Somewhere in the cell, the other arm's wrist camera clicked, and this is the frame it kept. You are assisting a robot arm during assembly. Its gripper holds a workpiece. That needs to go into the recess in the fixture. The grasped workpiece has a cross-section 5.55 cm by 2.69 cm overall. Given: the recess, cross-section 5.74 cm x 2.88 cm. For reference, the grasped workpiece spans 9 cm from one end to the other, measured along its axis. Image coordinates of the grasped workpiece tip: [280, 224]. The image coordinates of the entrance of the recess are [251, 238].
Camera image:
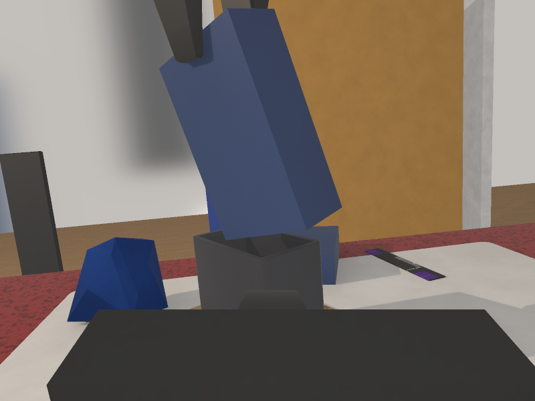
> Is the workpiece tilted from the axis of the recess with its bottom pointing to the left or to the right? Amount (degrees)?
Right, 15°
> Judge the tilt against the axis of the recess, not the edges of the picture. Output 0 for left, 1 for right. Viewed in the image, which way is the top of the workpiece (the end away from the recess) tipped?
0
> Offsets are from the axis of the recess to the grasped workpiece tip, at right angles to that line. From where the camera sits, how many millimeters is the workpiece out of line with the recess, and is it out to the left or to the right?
15 mm, to the right
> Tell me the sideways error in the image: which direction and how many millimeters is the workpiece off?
Right, 15 mm
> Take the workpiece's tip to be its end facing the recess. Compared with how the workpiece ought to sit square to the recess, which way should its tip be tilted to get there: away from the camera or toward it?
Away from the camera
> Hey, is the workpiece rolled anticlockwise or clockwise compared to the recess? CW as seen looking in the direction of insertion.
Anticlockwise
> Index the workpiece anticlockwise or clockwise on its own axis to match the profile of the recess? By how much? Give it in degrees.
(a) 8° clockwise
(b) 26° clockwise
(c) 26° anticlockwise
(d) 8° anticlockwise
a
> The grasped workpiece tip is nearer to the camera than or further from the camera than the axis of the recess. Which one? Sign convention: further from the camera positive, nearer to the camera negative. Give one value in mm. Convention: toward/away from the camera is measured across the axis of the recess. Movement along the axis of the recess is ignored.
-21
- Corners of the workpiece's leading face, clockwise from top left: [225, 240], [261, 220], [342, 207], [306, 230]
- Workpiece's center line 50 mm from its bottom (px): [243, 125]
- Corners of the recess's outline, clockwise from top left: [202, 235], [244, 225], [308, 241], [262, 255]
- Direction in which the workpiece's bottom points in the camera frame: [0.34, 0.93, 0.12]
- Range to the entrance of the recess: 20.5 cm
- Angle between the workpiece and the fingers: 16°
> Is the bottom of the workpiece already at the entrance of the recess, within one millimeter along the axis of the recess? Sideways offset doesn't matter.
No
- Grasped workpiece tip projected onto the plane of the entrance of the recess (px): [282, 247]
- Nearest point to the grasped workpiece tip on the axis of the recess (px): [250, 218]
